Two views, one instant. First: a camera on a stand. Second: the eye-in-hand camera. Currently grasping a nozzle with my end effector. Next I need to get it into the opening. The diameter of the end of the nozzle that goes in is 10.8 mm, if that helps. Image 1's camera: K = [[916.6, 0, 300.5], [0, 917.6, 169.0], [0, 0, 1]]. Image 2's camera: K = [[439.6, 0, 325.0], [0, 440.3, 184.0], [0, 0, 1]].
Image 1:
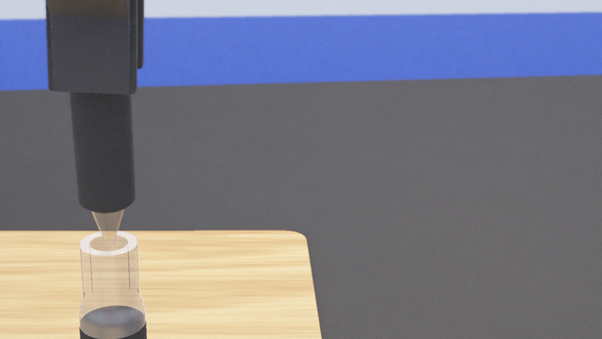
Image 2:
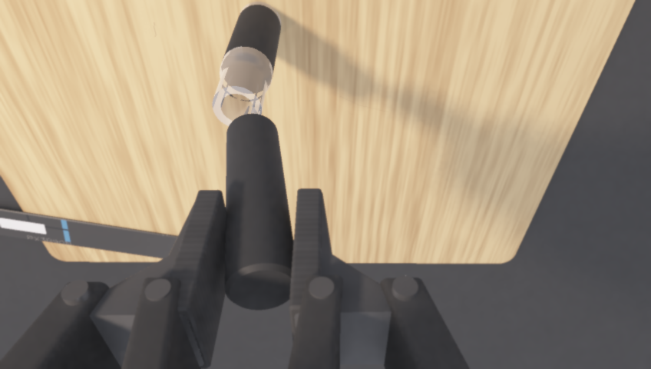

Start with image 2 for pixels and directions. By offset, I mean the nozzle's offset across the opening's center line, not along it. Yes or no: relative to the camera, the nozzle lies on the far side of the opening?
No
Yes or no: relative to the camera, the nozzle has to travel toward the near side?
No
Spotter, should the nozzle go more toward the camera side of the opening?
No
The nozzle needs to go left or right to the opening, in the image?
Left
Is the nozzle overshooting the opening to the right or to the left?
right
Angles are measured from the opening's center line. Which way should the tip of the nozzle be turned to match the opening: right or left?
Right
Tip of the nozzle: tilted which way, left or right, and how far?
8° to the left
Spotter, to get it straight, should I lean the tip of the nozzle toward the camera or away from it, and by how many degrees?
Toward the camera, 4°
